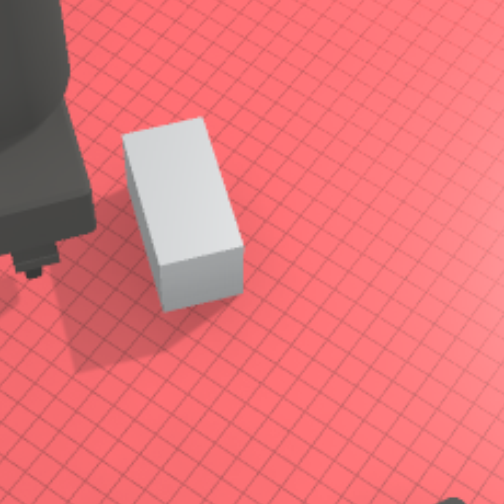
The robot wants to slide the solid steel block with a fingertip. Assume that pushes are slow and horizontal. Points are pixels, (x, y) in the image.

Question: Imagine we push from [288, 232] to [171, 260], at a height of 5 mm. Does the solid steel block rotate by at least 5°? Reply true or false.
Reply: true

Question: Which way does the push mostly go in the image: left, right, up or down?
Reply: left
